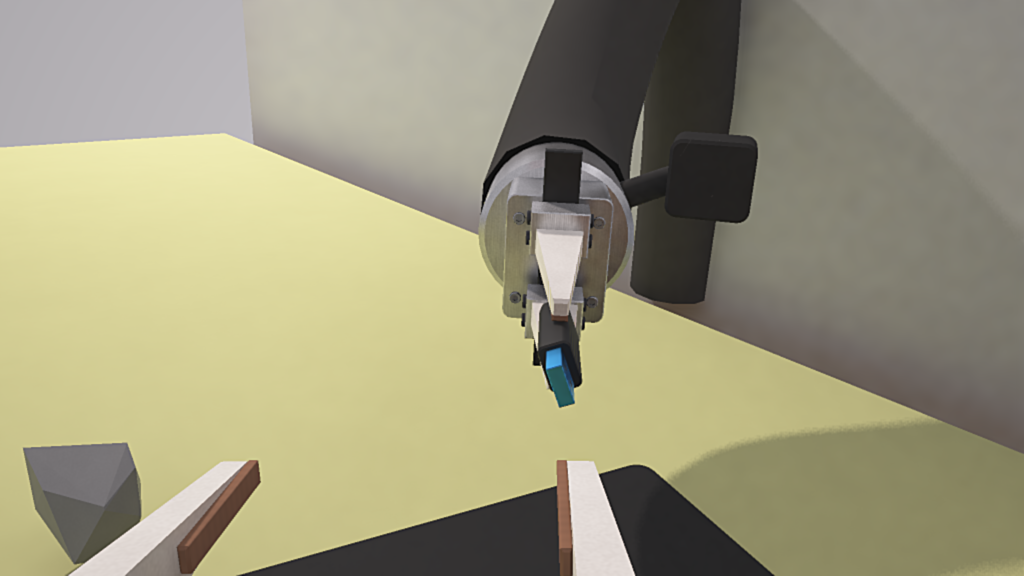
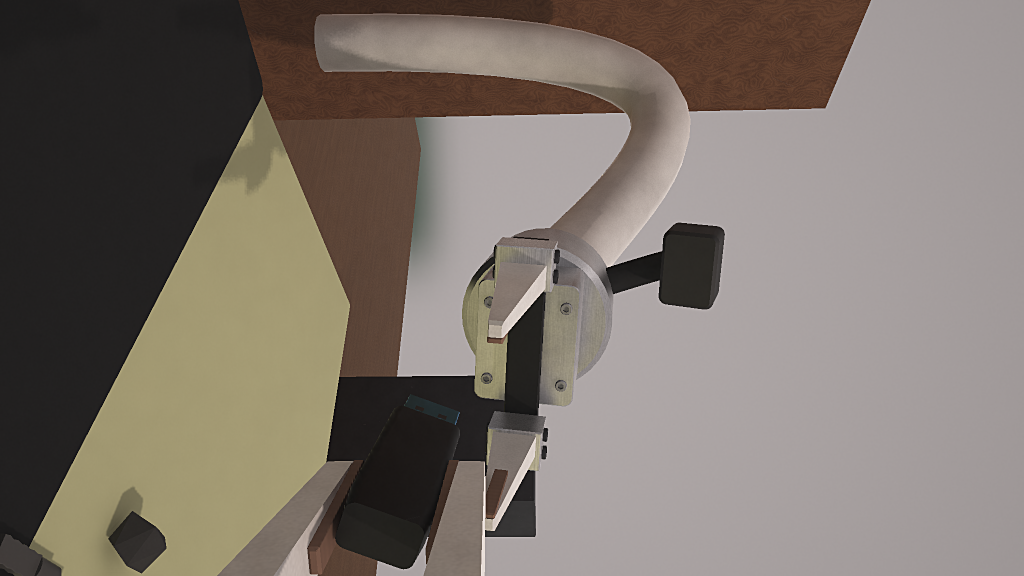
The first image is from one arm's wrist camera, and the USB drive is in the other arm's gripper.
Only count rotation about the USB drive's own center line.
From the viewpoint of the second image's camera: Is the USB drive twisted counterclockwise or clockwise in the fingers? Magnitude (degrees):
21° clockwise
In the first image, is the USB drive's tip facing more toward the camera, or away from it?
toward
